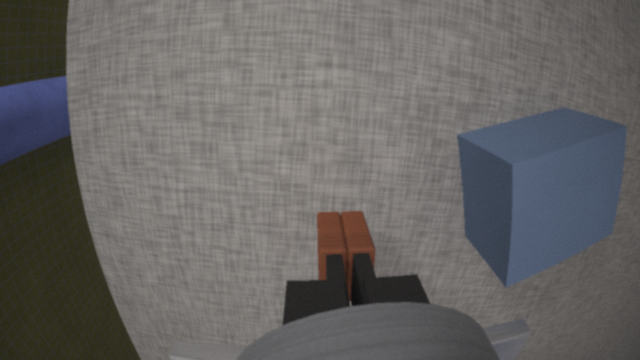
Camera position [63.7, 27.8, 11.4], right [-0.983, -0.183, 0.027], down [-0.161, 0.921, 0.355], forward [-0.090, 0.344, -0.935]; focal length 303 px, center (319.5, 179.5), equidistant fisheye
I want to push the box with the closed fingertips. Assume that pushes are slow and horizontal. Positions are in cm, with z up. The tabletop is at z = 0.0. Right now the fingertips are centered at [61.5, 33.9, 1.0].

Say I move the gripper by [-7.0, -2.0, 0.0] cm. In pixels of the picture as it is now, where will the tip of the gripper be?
[498, 214]

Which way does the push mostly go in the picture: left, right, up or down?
right

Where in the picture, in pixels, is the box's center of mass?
[545, 186]

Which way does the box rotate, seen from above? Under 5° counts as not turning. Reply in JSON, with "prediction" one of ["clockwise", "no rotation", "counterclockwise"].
{"prediction": "counterclockwise"}
